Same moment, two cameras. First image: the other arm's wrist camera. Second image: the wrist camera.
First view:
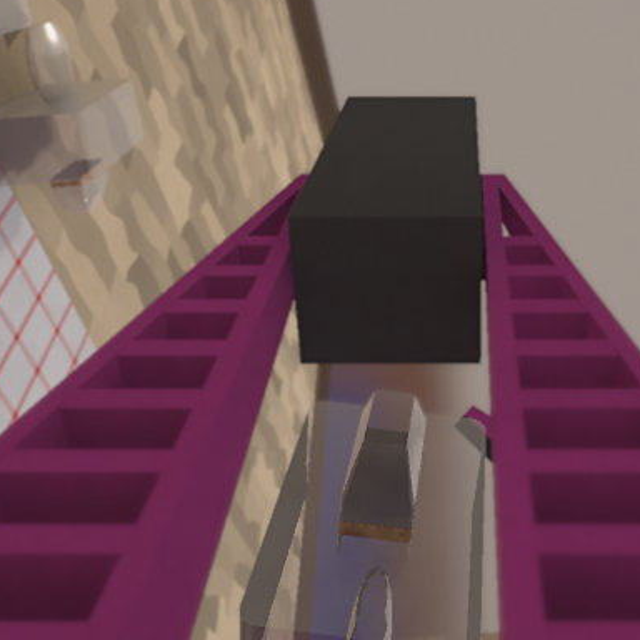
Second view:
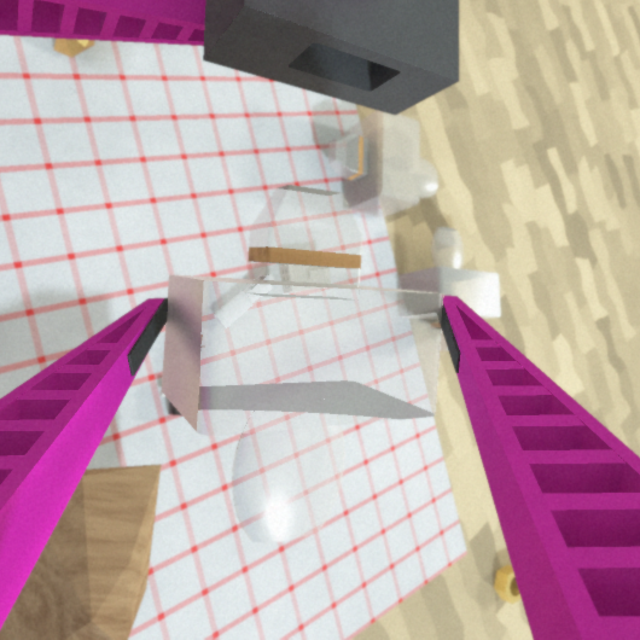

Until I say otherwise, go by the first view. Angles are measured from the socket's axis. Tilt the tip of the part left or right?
Left

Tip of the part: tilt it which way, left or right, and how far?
6.4° to the left

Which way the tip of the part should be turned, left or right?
It should be turned to the left.

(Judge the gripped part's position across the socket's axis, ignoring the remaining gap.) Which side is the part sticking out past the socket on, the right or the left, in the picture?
left

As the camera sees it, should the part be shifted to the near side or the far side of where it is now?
the far side
